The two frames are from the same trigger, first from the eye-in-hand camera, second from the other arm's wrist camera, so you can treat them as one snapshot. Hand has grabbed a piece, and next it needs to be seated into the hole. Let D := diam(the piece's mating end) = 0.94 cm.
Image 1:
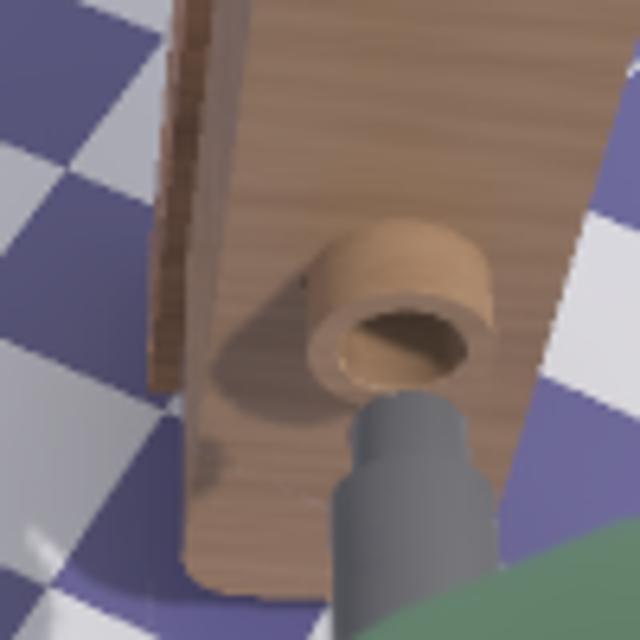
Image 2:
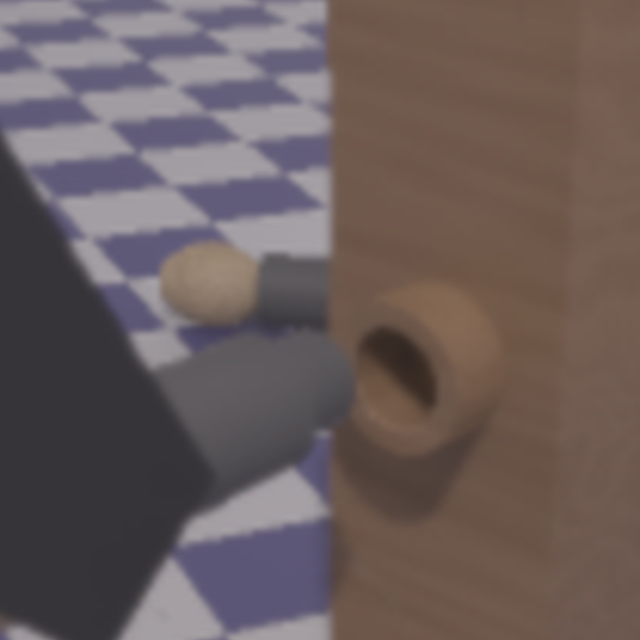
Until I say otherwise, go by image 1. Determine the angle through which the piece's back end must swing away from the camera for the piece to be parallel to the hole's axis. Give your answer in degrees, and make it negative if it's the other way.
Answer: 0
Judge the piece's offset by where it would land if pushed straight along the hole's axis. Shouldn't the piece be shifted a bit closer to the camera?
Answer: No
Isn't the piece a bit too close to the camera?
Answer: Yes
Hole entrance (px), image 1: [402, 352]
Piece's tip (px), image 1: [408, 425]
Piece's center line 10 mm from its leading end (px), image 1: [414, 527]
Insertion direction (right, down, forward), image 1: [0.04, -0.87, 0.49]
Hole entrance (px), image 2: [394, 380]
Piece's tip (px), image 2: [320, 377]
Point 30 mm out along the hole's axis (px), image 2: [175, 483]
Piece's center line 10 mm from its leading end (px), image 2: [246, 410]
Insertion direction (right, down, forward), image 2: [0.61, -0.35, 0.72]
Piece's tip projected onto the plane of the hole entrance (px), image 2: [390, 345]
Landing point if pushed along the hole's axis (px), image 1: [402, 325]
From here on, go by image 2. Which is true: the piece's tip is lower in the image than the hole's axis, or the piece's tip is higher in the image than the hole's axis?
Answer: Higher
